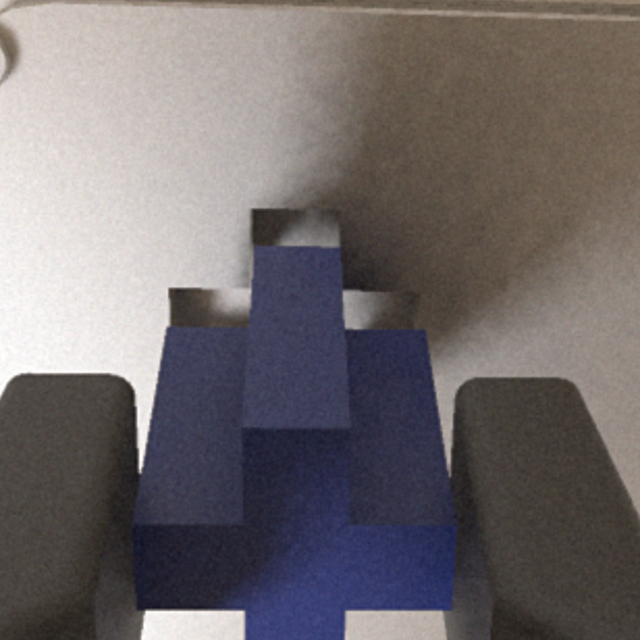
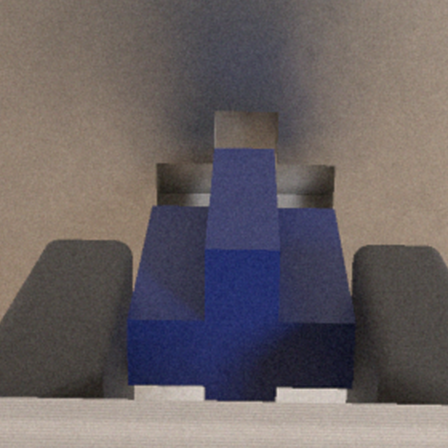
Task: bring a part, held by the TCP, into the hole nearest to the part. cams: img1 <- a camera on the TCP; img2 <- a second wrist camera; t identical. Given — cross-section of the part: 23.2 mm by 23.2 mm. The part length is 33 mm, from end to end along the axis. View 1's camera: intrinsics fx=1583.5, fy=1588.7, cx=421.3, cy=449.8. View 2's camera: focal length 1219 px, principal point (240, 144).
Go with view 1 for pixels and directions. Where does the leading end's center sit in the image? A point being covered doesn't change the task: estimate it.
(296, 365)
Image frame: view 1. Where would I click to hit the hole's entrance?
(294, 332)
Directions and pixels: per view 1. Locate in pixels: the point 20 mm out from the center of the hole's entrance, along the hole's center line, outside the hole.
(289, 397)
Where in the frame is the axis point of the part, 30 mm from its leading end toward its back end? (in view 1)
(295, 545)
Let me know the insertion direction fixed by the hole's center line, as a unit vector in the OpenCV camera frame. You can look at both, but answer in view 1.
[-0.05, -0.35, 0.94]
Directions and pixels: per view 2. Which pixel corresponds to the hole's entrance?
(245, 191)
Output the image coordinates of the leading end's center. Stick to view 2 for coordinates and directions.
(242, 234)
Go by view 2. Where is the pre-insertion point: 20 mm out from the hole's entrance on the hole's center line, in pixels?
(246, 271)
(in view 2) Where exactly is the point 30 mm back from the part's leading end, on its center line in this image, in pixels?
(241, 341)
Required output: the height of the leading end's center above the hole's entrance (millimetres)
11.1 mm
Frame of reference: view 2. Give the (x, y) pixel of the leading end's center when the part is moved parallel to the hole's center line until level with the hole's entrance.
(242, 192)
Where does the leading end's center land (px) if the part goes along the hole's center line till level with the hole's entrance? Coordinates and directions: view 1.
(298, 331)
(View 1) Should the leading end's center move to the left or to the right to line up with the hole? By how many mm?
Left, 0.4 mm
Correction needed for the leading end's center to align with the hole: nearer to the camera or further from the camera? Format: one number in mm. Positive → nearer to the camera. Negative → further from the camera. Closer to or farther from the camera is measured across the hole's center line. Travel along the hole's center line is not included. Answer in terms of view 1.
-0.1
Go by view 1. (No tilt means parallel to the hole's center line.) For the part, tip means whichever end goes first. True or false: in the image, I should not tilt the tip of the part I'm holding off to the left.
True
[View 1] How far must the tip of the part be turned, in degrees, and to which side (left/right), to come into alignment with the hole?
2 degrees, right
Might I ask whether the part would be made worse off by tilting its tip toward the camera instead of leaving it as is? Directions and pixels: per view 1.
Yes
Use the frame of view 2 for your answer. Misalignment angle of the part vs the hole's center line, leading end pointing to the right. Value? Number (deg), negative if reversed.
1
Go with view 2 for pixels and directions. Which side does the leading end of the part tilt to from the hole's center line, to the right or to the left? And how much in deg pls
Right, 1 deg
